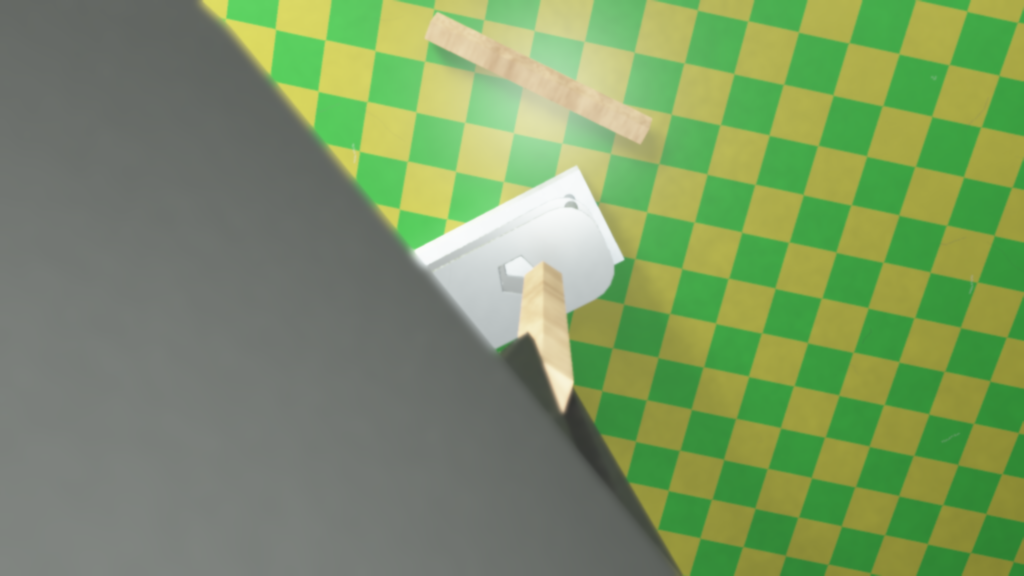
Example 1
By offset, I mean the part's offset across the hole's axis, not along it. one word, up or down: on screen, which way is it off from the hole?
up
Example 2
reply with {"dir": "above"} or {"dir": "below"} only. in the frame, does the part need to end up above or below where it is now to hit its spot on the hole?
{"dir": "below"}
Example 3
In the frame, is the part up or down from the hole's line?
It's up from the line in the frame.
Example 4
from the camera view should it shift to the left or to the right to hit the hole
to the left
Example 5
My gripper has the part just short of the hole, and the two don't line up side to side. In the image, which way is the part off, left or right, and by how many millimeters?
Right, 8.3 mm
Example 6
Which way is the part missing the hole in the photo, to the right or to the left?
It's missing it to the right.
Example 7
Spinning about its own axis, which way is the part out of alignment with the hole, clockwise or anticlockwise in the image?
It's out anticlockwise.
